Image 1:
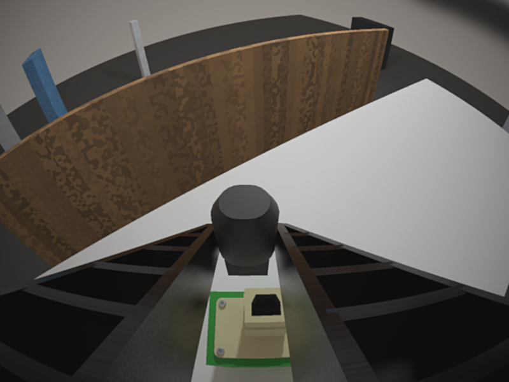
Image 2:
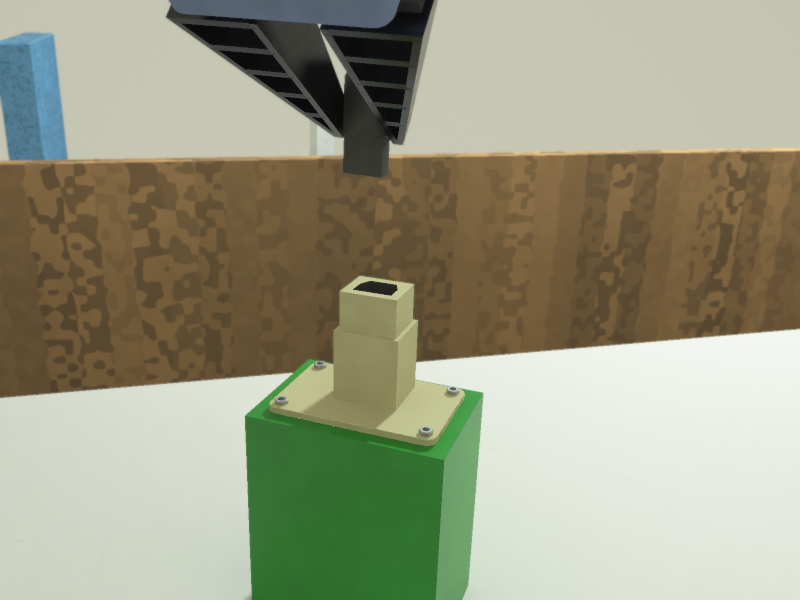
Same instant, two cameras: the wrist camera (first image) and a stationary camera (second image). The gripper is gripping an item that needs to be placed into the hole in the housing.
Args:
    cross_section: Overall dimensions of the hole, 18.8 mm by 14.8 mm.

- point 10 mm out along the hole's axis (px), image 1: (266, 300)
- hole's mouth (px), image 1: (266, 304)
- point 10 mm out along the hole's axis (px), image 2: (378, 266)

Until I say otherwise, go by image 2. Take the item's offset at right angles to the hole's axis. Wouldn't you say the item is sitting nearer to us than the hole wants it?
No
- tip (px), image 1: (248, 262)
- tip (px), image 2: (367, 172)
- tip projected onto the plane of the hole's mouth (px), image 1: (251, 293)
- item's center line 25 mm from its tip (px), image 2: (370, 115)
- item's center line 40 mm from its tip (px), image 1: (244, 213)
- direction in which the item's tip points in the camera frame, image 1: [0.00, 0.65, 0.76]
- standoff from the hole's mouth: 50.9 mm

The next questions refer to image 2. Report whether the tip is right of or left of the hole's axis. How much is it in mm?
left, 5.6 mm
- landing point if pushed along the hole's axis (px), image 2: (365, 279)
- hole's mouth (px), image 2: (377, 287)

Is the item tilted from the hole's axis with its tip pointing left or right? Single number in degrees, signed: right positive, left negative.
-1.2
